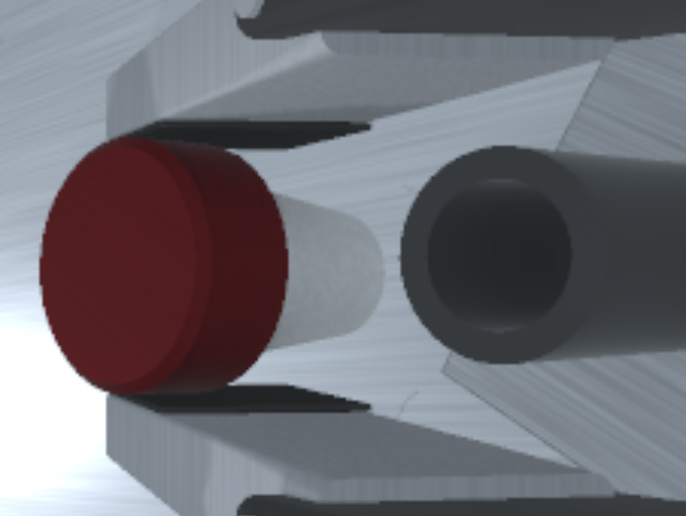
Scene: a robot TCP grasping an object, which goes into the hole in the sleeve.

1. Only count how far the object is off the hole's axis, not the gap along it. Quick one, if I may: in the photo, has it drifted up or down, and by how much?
Down, 2.2 mm

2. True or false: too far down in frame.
True

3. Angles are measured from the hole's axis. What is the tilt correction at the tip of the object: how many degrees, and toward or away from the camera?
2° away from the camera

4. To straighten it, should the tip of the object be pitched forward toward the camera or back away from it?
The tip should be pitched back away from the camera.

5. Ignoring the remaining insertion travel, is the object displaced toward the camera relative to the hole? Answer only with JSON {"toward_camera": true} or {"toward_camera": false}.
{"toward_camera": false}

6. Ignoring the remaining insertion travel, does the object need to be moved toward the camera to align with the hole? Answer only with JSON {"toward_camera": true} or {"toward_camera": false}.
{"toward_camera": true}

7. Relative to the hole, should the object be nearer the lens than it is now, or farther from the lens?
Nearer

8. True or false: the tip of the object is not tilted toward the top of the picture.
True
